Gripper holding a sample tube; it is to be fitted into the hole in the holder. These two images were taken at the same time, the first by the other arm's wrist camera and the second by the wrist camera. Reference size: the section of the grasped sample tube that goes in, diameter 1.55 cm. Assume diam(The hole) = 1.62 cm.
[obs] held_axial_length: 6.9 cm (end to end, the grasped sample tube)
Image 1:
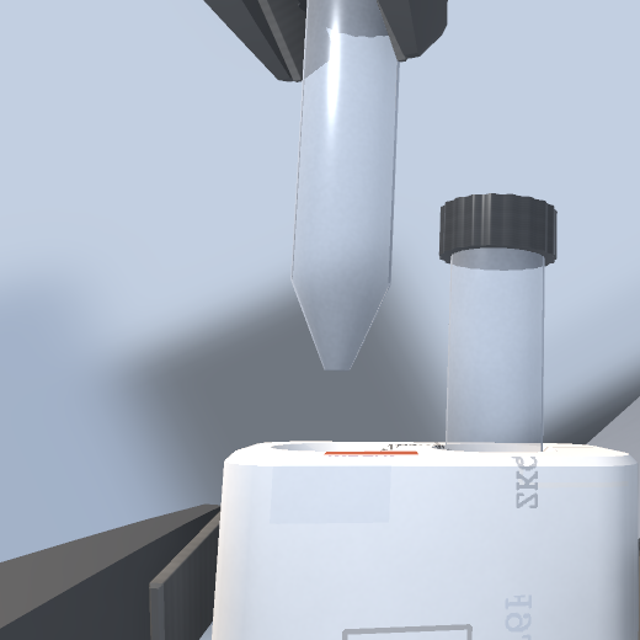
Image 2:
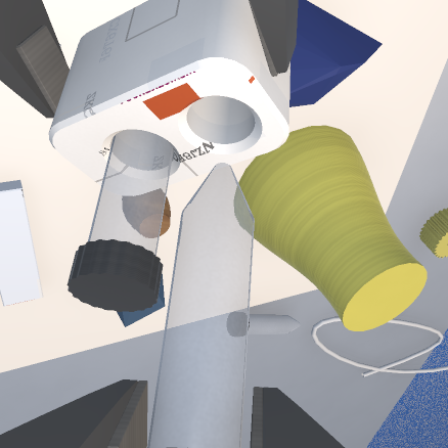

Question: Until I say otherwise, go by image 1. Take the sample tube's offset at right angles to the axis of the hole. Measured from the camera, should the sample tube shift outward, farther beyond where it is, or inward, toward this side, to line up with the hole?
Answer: Inward
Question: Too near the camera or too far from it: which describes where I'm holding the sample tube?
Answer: Too far from it.
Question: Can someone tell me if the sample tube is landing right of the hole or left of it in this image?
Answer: It's landing left of it.
